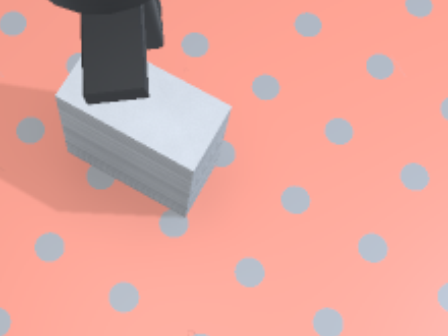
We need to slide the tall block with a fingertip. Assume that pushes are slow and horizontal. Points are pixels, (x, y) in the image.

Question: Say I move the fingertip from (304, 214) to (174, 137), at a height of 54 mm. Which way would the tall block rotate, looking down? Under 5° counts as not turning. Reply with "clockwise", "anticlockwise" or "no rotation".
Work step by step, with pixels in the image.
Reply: In the image, it goes mostly left.
The center of mass is at (143, 131). Projected to the push's height, it's at (143, 117).
The push's line passes through the center of mass.
Pushing left, through the center of mass, slides it with almost no turn.
Answer: no rotation
